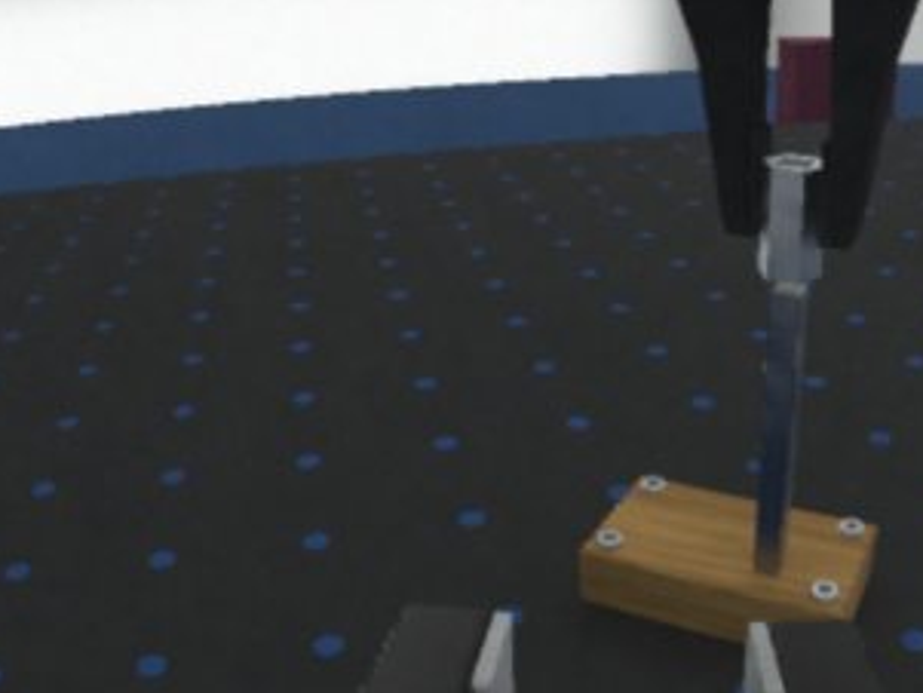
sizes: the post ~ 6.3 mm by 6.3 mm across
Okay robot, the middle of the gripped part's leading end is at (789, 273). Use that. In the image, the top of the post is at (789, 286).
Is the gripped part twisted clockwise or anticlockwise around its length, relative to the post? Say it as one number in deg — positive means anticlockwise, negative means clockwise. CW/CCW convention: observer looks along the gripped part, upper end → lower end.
0
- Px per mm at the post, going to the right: 5.0
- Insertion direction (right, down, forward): [-0.01, 0.95, 0.30]
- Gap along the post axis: 3 mm
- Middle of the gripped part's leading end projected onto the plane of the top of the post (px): (788, 286)
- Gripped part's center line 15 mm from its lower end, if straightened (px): (793, 201)
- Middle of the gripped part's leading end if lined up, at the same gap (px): (789, 273)
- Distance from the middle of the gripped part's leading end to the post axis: 0 mm
